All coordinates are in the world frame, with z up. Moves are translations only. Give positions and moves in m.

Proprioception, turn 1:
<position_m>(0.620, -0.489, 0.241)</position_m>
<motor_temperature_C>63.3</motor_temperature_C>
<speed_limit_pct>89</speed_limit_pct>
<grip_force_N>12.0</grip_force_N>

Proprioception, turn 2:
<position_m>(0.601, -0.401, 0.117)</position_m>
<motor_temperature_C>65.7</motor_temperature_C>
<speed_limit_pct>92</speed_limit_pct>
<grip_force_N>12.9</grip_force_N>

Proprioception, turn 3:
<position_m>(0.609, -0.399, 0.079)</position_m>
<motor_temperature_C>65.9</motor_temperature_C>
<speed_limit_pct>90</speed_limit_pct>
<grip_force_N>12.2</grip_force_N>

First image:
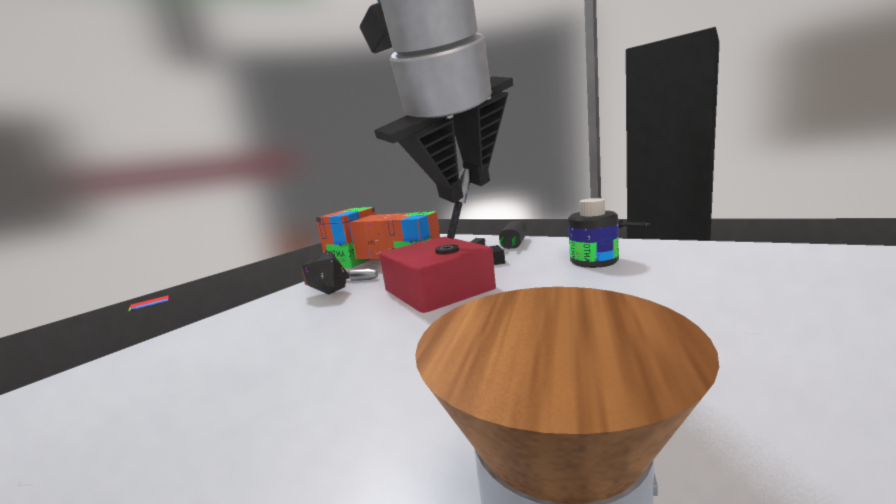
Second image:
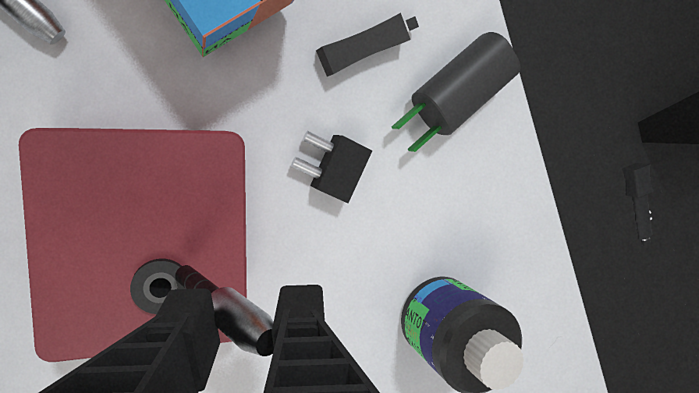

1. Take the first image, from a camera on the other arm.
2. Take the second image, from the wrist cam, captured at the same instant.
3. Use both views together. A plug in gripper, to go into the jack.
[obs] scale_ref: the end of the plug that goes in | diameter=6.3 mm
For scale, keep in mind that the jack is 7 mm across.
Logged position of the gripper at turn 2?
(0.601, -0.401, 0.117)
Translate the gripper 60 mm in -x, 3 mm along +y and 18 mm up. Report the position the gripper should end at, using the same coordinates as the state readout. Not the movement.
(0.549, -0.396, 0.097)
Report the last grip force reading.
12.2 N
